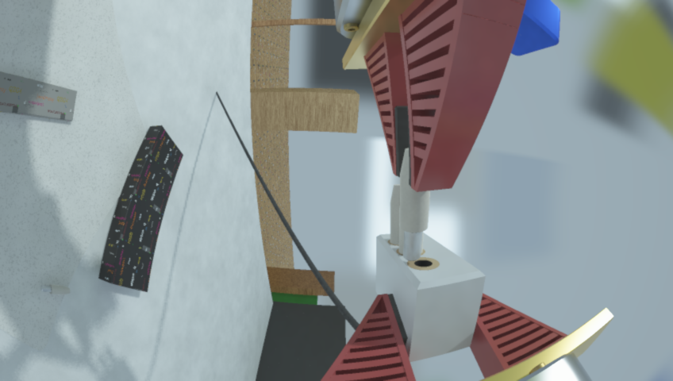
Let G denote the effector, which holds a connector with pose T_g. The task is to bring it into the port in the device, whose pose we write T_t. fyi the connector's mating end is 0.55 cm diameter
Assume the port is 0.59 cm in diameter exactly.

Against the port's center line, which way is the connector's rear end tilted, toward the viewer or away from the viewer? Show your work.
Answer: If it were straight, the connector would be seen about 68° from end-on
It's seen about 57° from end-on
Its rear end leans 68 - 57 = 11° toward the viewer, so its tip points away from the viewer
=> toward
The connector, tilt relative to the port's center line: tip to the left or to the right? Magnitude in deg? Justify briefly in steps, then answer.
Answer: Tip at (411, 257)
20 mm back along its center line: (414, 197)
If it were straight, that would be at (412, 193)
The difference has a component of 2.3 px to the right
At about 3.44 px/mm, that's 2.3 / 3.44 = 0.7 mm
Its rear end leans asin(0.7 / 20) = 2° that way, so its tip points to the left
=> left, 2°
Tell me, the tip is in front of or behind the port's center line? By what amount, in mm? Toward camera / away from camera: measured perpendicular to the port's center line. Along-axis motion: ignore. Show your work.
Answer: Tip at (411, 257), port at (423, 263)
Gap along the axis ≈ 1.7 mm
Pushed straight in, it lands at (411, 262)
Its miss has a component of 0.3 px away from the viewer
Scale that way ≈ 1.25 px/mm
Offset = 0.3 / 1.25 = 0.2 mm
=> behind, 0.2 mm
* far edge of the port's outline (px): (423, 259)
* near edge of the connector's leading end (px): (411, 261)
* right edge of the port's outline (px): (432, 263)
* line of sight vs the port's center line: 67°
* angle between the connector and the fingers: 0°
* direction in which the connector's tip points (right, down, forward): [0.07, 0.95, 0.29]
